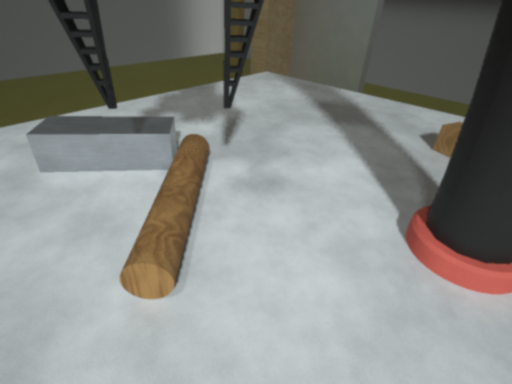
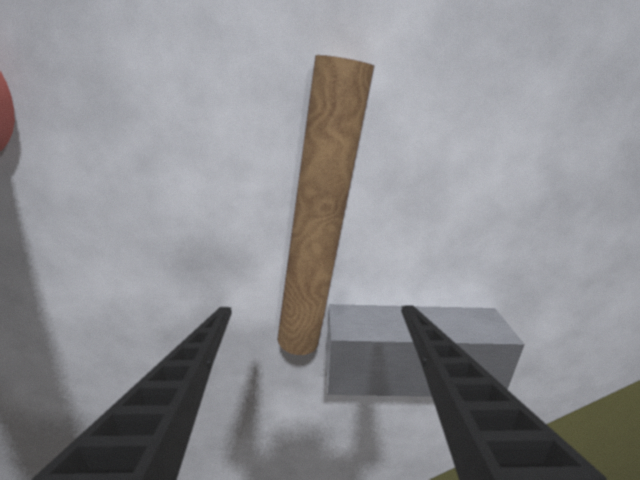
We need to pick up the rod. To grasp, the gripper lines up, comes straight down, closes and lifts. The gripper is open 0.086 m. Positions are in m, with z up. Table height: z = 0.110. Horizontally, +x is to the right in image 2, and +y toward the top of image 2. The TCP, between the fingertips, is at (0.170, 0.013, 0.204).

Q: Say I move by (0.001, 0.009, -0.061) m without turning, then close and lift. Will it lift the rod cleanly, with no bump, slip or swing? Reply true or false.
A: false

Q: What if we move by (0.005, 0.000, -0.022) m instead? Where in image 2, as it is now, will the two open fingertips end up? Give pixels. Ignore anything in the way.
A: (249, 286) and (400, 284)

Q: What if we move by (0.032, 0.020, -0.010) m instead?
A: (295, 265) and (462, 263)
